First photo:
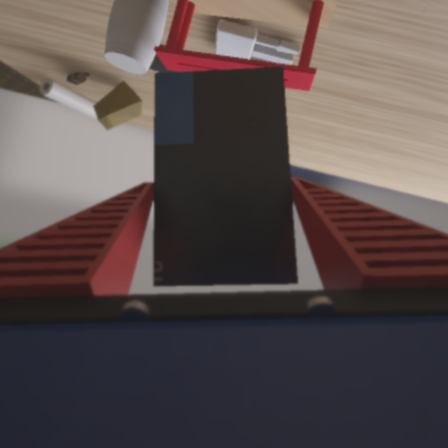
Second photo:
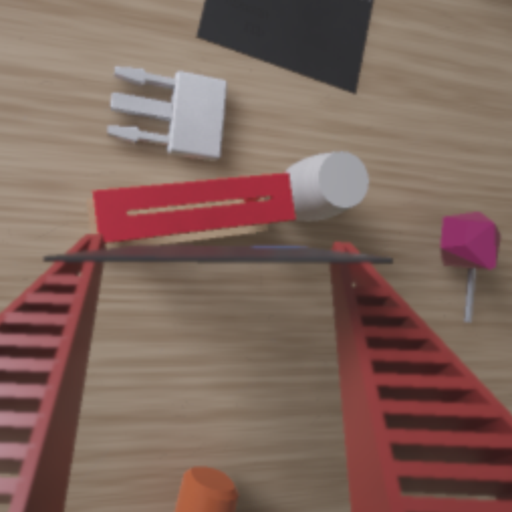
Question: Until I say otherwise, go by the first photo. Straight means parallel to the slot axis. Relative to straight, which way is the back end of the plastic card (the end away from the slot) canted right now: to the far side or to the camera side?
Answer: Camera side
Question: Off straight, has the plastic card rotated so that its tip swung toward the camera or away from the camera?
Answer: Away from the camera
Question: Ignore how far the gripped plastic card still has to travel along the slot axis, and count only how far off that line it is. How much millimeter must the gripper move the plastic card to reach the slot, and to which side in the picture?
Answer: 5.2 mm to the right
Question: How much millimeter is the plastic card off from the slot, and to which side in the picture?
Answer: 5.2 mm to the left
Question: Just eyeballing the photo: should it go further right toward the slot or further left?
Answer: It should go further right.
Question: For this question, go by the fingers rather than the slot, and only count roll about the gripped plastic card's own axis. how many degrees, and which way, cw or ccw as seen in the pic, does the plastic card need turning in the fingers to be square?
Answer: 1.8° cw
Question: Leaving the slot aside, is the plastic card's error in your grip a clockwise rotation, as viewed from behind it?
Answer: No
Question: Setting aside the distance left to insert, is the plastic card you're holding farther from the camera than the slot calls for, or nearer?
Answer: Nearer
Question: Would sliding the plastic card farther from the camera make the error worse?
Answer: No
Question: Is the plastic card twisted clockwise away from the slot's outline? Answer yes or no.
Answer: Yes
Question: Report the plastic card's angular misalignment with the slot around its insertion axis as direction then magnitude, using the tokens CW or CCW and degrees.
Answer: CW 7.7
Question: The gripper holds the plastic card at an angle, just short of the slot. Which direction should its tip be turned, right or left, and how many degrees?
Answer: Right, 15.1 degrees
